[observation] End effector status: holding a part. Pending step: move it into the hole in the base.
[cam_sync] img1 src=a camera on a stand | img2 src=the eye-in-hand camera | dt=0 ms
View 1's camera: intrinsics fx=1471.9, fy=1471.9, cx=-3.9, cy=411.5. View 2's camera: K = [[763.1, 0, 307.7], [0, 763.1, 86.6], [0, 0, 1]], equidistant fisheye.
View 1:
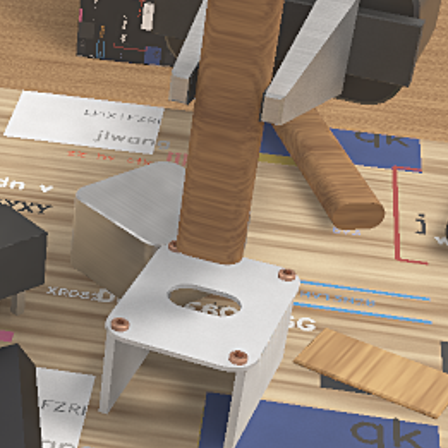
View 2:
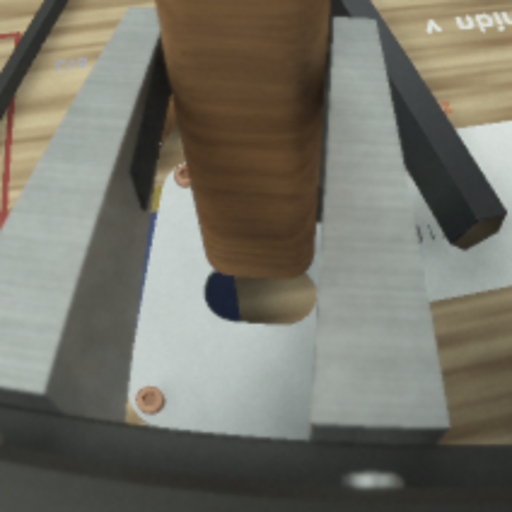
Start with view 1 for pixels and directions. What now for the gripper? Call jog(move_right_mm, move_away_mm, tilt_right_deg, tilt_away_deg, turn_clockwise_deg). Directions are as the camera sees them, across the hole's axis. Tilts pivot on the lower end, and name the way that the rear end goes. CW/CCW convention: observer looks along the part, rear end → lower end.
jog(0.7, 0.9, 0, 0, 0)
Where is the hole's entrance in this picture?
[204, 299]
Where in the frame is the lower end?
[209, 251]
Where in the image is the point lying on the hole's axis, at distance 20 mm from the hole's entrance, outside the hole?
[211, 247]
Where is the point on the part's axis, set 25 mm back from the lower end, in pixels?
[219, 182]
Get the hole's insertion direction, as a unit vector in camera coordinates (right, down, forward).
[-0.04, 0.80, 0.60]
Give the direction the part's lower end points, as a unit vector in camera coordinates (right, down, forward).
[-0.04, 0.80, 0.60]
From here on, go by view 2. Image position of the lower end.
[259, 250]
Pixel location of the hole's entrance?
[260, 292]
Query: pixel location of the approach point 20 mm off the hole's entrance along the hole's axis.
[256, 252]
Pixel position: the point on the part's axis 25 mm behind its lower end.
[254, 185]
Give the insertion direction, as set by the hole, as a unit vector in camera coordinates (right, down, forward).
[-0.02, 0.63, 0.78]
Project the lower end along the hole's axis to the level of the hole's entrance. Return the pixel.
[262, 288]
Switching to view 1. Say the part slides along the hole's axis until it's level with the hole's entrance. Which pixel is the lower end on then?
[201, 300]
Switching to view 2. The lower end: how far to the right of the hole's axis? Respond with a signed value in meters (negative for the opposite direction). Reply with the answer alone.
0.0006
